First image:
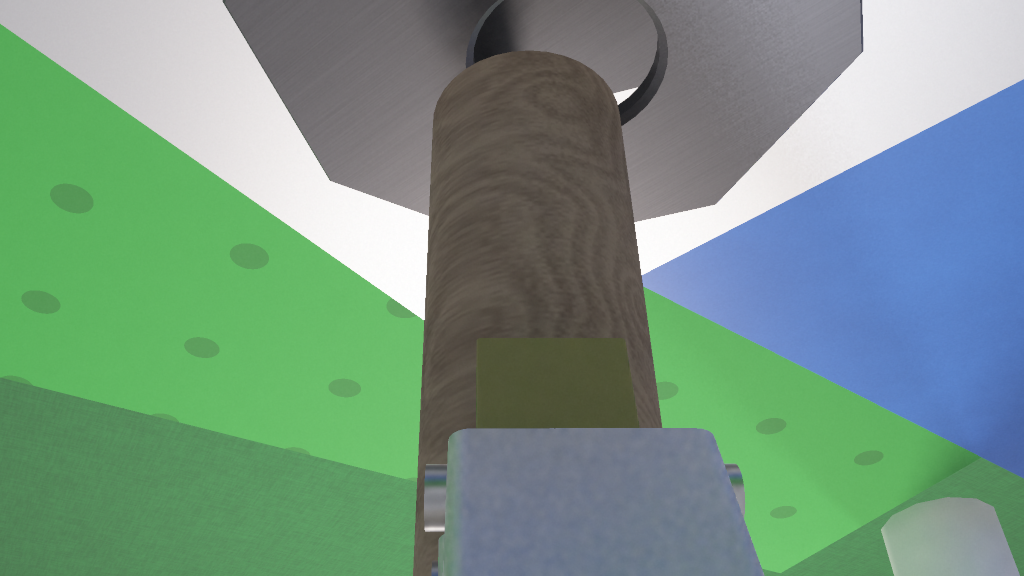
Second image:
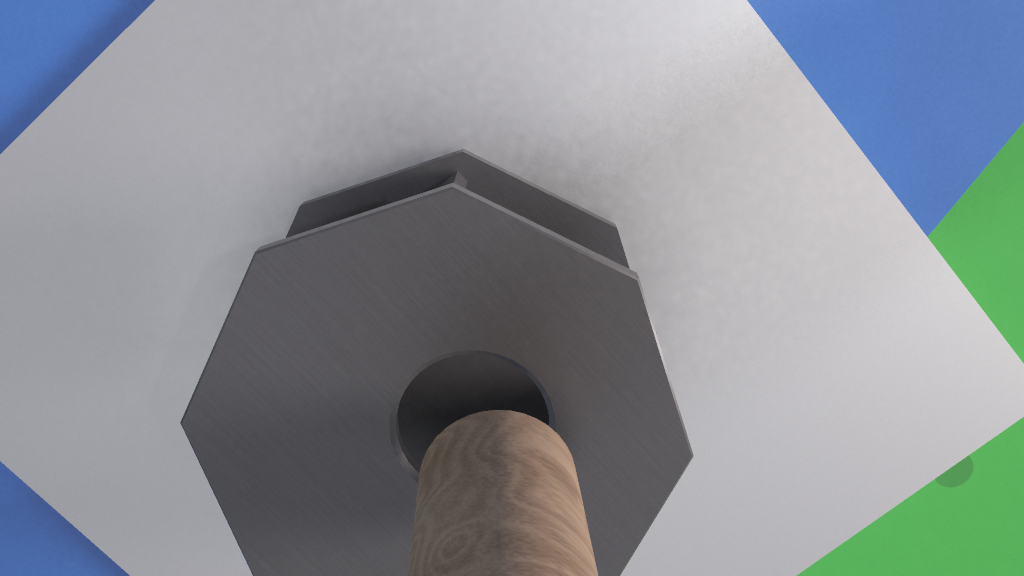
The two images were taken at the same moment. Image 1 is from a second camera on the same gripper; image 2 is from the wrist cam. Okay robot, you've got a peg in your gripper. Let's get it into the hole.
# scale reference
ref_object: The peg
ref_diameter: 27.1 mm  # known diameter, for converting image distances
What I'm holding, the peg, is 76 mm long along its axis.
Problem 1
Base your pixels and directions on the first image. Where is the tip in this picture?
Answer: [526, 126]

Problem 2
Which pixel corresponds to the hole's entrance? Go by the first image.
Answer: [566, 64]

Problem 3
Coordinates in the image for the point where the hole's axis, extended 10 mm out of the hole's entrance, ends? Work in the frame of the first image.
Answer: [570, 107]

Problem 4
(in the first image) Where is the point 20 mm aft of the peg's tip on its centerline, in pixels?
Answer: [531, 229]

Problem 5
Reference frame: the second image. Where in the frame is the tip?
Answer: [497, 482]

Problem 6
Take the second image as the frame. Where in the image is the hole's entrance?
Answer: [472, 428]

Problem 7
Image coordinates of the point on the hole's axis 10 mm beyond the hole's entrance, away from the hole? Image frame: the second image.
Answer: [470, 453]

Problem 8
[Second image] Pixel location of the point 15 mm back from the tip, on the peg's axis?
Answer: [500, 528]

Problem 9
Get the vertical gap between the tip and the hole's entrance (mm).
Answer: 8.7

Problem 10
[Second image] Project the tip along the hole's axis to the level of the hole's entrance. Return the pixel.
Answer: [498, 458]

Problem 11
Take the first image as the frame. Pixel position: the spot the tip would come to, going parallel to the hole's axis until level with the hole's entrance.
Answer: [524, 89]

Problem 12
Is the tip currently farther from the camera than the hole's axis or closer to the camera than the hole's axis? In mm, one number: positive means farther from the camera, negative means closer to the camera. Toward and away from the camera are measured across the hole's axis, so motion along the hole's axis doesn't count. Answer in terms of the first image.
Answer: 3.9

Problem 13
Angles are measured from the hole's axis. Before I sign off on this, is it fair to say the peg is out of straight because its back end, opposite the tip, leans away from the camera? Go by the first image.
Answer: Yes

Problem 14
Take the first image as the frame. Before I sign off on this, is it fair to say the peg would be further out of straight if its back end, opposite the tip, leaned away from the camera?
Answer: Yes

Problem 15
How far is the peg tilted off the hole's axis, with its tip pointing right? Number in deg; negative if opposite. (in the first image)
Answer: 0

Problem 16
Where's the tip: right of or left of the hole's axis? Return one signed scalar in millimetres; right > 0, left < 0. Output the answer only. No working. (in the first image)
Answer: -6.5

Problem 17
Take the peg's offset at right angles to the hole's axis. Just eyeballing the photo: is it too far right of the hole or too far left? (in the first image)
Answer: It's too far left.
